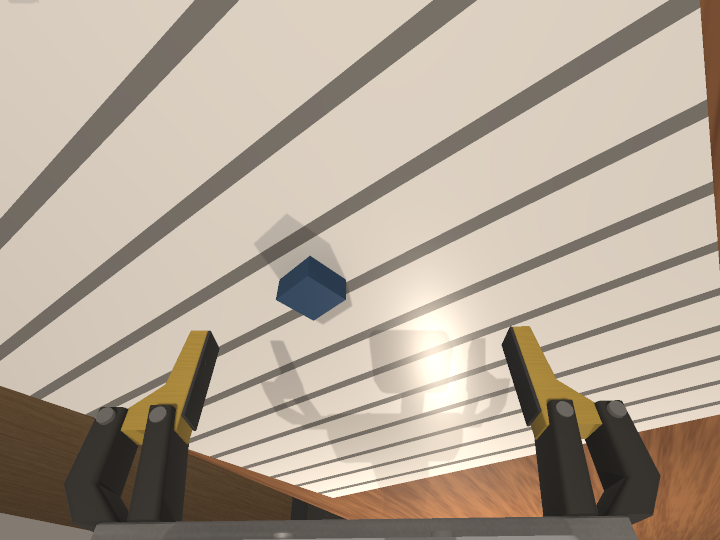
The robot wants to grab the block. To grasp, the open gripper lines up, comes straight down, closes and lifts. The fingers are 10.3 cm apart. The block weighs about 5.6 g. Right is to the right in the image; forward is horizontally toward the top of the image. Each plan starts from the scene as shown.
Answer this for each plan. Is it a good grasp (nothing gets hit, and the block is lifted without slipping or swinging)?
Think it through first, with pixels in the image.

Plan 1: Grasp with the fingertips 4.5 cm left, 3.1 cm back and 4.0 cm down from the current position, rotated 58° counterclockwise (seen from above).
Open fingertips: [232, 354] and [313, 236]
Their height above the table: 0.6 cm
Way in: clear.
The fingers overlap it by 0.7 cm from their tips.
They only catch its edge, so the first finger pushes it aside.
Answer: No

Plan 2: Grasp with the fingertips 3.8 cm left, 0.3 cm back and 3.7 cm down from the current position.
Open fingertips: [150, 270] and [391, 267]
Their height above the table: 0.9 cm
Way in: clear.
The fingers overlap it by 0.3 cm from their tips.
They only catch its edge, so the first finger pushes it aside.
Answer: No

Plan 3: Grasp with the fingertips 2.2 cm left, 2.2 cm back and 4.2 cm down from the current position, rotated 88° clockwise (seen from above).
Open fingertips: [295, 199] and [324, 349]
Their height above the table: 0.4 cm
Way in: clear.
The fingers overlap it by 0.8 cm from their tips.
Width at the pads: 3.1 cm
Once gripped, the pads press on it head-on.
Weight: about 5.6 g
Center of mass: [311, 289], 0.0 cm horizontally from the middle of where it's gripped
The pads can hold that.
Answer: Yes
